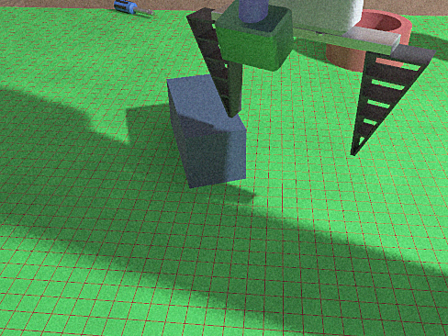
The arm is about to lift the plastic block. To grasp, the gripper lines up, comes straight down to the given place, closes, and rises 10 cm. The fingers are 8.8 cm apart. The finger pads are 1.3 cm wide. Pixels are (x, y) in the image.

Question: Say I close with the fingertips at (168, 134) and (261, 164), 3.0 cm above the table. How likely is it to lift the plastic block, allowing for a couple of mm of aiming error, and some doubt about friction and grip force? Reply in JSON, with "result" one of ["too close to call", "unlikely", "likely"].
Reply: {"result": "unlikely"}
